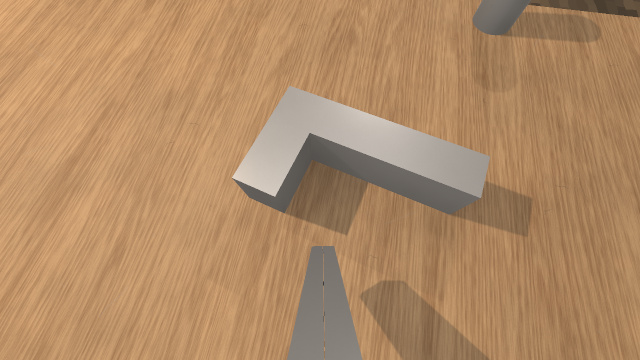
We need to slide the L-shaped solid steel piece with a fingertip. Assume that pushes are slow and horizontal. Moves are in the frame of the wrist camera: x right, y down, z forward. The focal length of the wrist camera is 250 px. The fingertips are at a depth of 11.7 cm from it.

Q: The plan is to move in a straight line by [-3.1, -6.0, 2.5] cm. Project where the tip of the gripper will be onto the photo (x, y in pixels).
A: [268, 140]

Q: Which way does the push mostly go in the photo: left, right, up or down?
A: up

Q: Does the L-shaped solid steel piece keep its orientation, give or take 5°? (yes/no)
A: no
